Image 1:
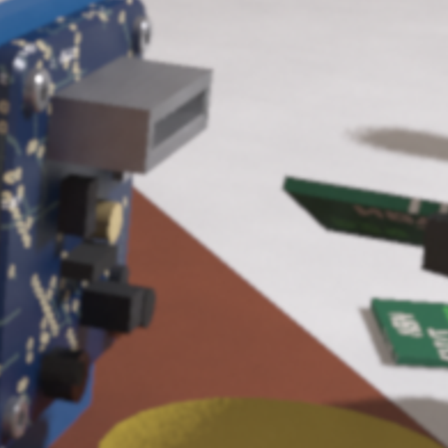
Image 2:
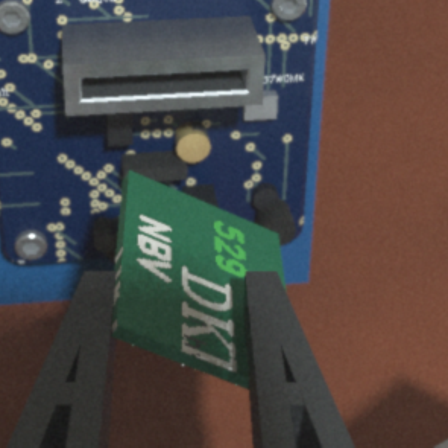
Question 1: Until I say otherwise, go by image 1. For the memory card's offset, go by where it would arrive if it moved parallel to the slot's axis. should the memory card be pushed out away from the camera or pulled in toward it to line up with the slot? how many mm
pulled in toward the camera, 6 mm

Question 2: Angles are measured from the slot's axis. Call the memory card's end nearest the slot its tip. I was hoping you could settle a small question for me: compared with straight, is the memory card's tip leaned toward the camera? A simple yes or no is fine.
No

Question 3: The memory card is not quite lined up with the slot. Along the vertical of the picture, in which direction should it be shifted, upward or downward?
Upward

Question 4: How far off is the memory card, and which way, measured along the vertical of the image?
9 mm toward the bottom
